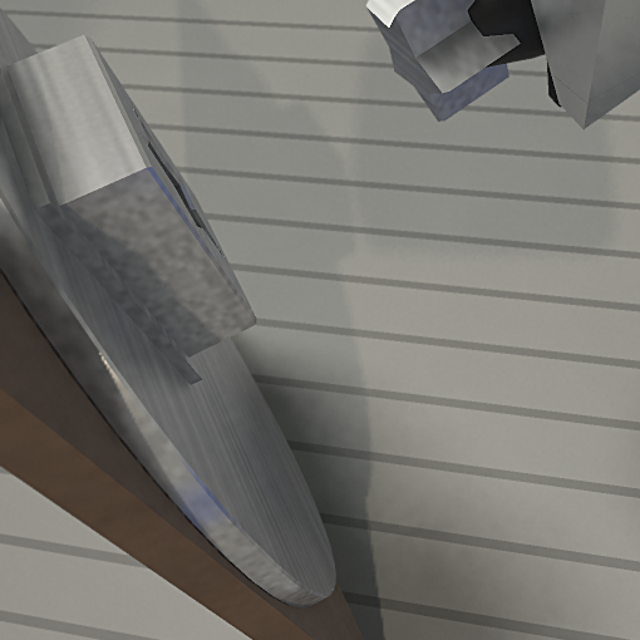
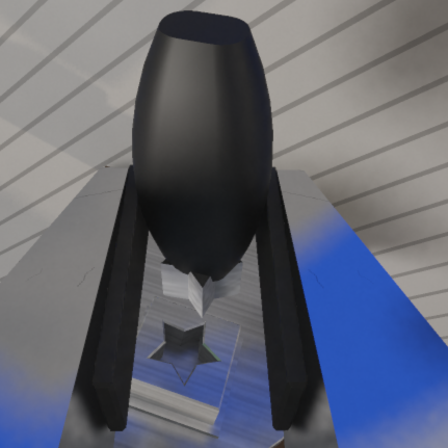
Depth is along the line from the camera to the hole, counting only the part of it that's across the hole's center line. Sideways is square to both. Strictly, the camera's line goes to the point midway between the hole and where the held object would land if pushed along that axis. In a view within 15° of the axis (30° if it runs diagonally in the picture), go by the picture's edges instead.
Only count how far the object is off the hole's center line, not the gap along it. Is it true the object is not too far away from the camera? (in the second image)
Yes

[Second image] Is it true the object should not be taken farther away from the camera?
No

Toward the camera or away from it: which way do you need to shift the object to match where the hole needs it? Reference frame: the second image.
Away

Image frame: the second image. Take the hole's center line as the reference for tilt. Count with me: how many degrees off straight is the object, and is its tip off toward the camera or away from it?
4 degrees, away from the camera.

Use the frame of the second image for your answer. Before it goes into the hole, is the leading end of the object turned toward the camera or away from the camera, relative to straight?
away

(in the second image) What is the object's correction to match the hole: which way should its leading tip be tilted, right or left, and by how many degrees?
Left, 8 degrees

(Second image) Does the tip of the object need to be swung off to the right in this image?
No.
